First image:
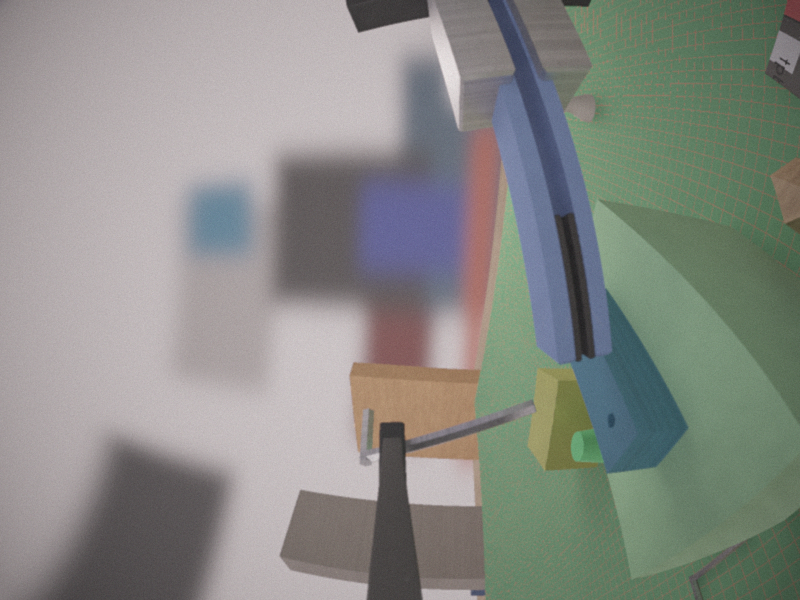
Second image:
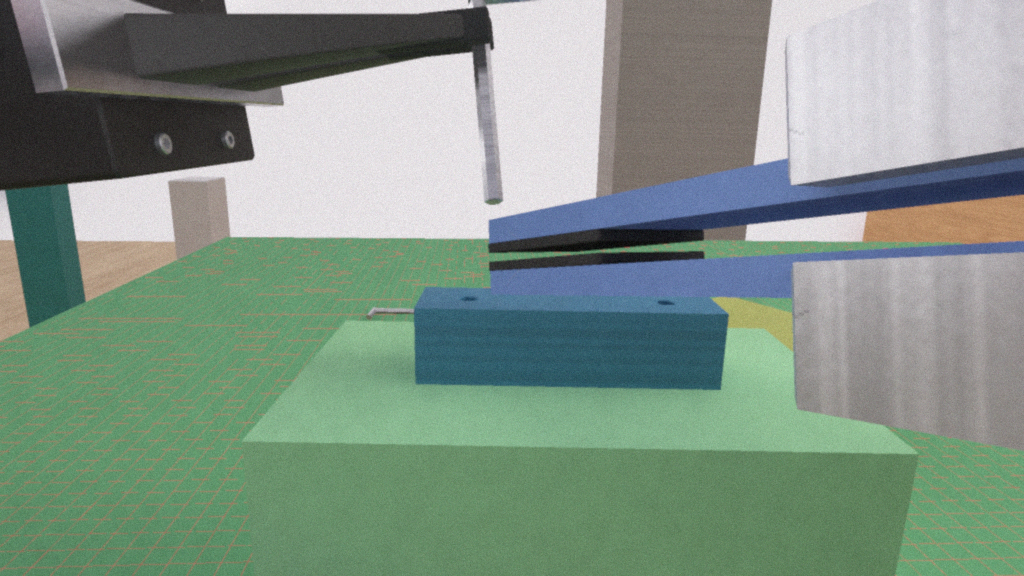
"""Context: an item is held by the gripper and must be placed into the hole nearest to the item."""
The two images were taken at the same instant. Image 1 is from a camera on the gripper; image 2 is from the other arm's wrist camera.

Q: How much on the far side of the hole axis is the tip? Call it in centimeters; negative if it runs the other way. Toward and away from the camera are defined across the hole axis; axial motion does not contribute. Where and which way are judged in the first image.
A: +0.32

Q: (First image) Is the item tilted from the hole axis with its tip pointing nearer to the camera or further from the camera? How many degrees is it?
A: Nearer, 17°

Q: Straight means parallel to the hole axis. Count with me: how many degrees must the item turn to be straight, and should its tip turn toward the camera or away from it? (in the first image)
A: 17 degrees, away from the camera.

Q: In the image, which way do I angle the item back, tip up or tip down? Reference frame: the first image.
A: Tip down

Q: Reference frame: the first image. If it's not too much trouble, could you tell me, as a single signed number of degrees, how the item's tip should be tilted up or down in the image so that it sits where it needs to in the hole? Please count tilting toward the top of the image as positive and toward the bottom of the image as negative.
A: -20°

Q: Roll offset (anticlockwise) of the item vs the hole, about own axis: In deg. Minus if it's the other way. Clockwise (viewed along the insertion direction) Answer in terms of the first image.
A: 0
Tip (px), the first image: (534, 405)
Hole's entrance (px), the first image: (610, 420)
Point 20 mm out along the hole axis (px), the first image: (550, 423)
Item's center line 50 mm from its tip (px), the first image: (377, 454)
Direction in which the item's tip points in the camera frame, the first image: [0.91, -0.36, -0.22]
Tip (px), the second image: (493, 202)
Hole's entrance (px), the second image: (468, 298)
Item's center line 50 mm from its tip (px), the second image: (478, 12)
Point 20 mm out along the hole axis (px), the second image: (468, 217)
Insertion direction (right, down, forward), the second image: [-0.02, 0.97, 0.25]
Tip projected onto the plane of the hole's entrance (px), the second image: (492, 299)
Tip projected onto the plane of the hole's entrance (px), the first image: (605, 404)
